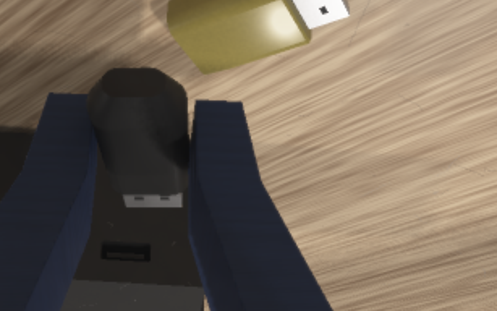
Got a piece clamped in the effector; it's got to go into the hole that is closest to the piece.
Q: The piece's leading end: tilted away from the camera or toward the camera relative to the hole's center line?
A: away
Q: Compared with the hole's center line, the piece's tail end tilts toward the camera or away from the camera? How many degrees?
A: 8.7 degrees toward
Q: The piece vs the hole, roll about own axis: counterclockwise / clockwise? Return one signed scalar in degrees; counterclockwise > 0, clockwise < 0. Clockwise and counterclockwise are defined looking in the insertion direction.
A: 1.2
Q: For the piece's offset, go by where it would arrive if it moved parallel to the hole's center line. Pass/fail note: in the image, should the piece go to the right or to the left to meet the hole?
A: To the left
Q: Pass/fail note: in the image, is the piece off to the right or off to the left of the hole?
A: Off to the right
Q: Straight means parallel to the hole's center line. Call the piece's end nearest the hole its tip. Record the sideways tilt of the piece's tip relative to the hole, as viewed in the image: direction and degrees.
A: Right, 5.2°
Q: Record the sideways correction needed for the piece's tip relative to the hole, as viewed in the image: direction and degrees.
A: Left, 5.2°
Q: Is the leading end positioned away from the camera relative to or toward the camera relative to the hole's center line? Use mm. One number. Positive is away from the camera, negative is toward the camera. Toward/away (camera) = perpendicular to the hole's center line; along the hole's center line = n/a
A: -2
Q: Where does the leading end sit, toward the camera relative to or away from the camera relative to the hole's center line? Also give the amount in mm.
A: 2 mm toward
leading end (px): (153, 198)
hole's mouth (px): (125, 251)
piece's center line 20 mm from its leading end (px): (147, 160)
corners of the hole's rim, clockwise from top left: (101, 240), (151, 243), (150, 262), (99, 259)
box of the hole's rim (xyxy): [99, 240, 151, 262]
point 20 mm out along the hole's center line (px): (125, 214)
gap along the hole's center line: 33 mm
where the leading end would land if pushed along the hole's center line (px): (149, 260)
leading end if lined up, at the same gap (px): (125, 187)
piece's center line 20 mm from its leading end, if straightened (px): (157, 146)
